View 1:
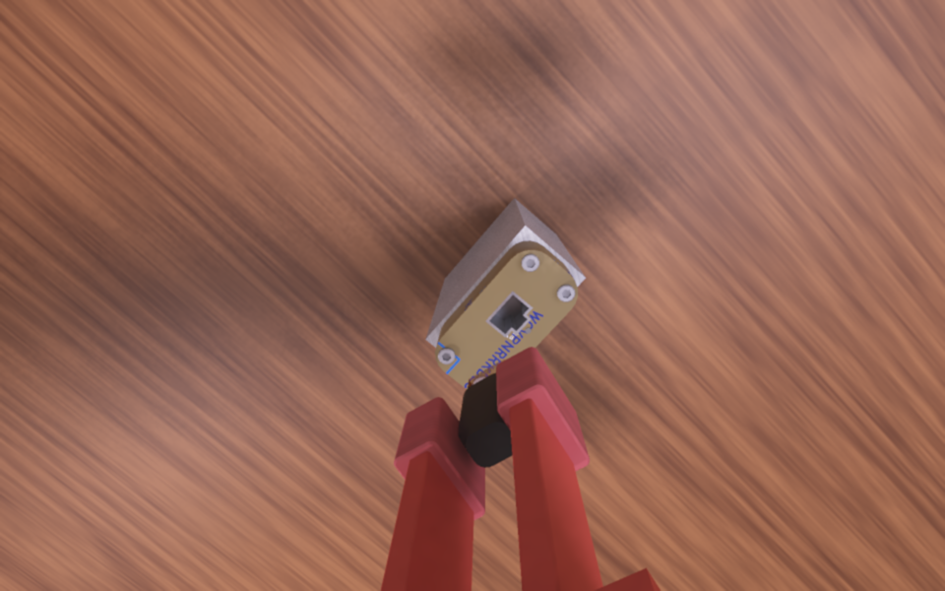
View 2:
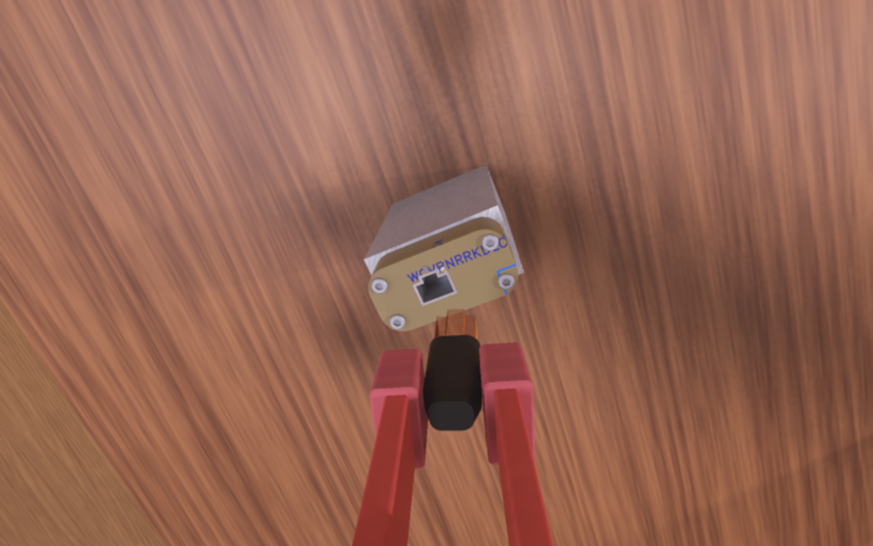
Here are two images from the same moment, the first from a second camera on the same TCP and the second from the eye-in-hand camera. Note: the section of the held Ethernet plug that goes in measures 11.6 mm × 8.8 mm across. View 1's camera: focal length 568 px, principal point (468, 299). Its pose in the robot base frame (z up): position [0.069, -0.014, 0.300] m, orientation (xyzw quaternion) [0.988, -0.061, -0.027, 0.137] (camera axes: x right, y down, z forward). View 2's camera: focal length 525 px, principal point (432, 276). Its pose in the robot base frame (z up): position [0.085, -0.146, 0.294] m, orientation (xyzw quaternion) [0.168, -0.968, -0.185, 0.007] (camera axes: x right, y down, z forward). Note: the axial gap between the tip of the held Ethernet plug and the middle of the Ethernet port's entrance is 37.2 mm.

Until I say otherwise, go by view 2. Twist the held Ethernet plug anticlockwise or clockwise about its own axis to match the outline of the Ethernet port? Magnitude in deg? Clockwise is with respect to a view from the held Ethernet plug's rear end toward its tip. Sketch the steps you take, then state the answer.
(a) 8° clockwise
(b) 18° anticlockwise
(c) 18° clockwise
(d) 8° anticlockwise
Across its tip, its midline runs from (438, 325) to (476, 323)
Matched to the Ethernet port, that would run from (439, 330) to (475, 318)
So it's rolled about 18° clockwise
Final answer: b

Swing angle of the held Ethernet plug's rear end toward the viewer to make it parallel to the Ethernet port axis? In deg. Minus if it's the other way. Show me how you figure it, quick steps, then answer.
Tip at (457, 324)
30 mm back along its center line: (453, 385)
If it were straight, that would be at (456, 378)
The difference has a component of 7.3 px away from the viewer
At about 3.46 px/mm, that's 7.3 / 3.46 = 2.1 mm
Its rear end leans asin(2.1 / 30) = 4° that way, so its tip points toward the viewer
Final answer: 4

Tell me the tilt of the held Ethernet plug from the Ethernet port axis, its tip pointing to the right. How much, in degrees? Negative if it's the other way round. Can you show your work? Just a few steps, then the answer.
Tip at (457, 324)
30 mm back along its center line: (453, 385)
If it were straight, that would be at (456, 378)
The difference has a component of 2.8 px to the left
At about 4.03 px/mm, that's 2.8 / 4.03 = 0.7 mm
Its rear end leans asin(0.7 / 30) = 1° that way, so its tip points to the right
Final answer: 1

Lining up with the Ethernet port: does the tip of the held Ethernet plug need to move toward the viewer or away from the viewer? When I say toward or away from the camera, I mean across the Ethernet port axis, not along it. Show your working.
View 2: tip at (457, 324), Ethernet port at (434, 289)
View 1: tip at (492, 378), Ethernet port at (509, 314)
Let g be the gap along the axis, d the offset away from view 2's camera, and s the offset to the right in view 2
s ≈ 8.2 mm
In view 2 it looks 9.9 mm out along the axis: 0.39 g + 0.92 d - 0.05 s = 9.9
In view 1 it looks 17.4 mm out along the axis: 0.3 g - 0.91 d + 0.27 s = 17.4
Solving: g = 37.0 mm, d = -4.5 mm
Final answer: away

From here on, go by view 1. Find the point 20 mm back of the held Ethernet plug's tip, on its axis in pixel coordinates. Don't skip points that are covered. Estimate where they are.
(492, 405)

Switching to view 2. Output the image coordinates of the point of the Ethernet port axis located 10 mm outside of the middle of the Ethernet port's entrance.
(433, 299)

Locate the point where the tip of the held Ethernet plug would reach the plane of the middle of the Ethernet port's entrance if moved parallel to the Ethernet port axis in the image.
(457, 279)

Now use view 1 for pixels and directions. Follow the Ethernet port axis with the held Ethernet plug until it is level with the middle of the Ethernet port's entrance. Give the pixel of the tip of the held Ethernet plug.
(491, 334)
